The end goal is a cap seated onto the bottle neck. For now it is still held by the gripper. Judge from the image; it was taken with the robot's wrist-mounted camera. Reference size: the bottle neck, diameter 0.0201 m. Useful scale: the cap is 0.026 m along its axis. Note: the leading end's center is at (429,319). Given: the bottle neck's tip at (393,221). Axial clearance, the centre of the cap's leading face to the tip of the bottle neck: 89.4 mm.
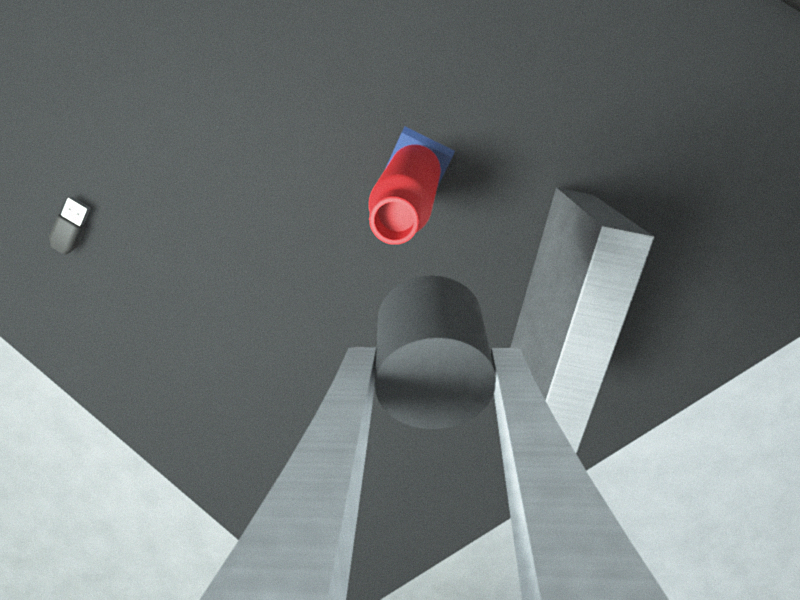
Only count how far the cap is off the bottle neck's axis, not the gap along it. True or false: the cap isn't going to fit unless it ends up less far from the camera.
False
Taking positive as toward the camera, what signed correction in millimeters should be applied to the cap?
-8.1 mm
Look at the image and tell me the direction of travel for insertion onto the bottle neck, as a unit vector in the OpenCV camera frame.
[0.12, -0.43, 0.89]
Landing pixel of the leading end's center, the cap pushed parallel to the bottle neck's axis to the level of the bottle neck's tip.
(445,216)
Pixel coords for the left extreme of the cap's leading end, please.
(379,309)
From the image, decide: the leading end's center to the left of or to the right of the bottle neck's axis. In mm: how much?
Right, 19.6 mm
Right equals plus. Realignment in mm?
-19.6 mm
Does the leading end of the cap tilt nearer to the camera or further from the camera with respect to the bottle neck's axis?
Nearer
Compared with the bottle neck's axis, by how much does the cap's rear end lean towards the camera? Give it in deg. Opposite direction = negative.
-5.7
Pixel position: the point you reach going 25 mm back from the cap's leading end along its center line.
(435,384)
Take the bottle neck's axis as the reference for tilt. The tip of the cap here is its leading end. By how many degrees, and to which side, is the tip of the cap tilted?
8.7° to the left
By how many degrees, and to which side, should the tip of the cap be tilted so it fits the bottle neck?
8.7° to the right
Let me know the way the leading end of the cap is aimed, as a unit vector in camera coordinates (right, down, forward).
[-0.01, -0.55, 0.83]
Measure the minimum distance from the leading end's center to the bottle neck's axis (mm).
21.2 mm
